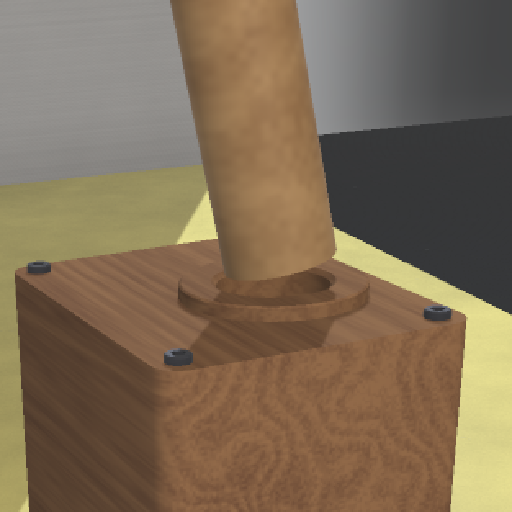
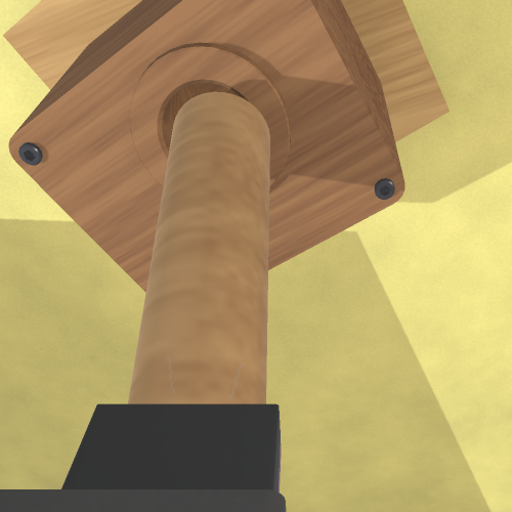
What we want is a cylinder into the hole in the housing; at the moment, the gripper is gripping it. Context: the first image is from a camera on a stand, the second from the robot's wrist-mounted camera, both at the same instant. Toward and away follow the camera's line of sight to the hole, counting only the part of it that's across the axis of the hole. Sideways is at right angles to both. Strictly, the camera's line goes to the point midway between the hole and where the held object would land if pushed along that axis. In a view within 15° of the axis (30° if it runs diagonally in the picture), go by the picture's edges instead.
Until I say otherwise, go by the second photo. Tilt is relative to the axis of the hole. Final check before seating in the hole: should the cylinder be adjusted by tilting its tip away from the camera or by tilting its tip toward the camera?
It should be adjusted by tilting its tip 10° away from the camera.
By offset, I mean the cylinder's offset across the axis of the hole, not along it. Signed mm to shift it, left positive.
2.8 mm
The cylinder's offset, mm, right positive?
2.8 mm
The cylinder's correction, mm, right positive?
-2.8 mm
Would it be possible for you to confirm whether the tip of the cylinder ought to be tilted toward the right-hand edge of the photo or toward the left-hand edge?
It ought to be tilted toward the right-hand edge.
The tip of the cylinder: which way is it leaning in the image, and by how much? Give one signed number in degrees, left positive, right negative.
5°
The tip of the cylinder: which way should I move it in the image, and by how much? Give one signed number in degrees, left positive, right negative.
-5°
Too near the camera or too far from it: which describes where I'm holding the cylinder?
Too near the camera.
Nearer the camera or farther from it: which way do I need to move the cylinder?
Farther from it.
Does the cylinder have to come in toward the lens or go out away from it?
out
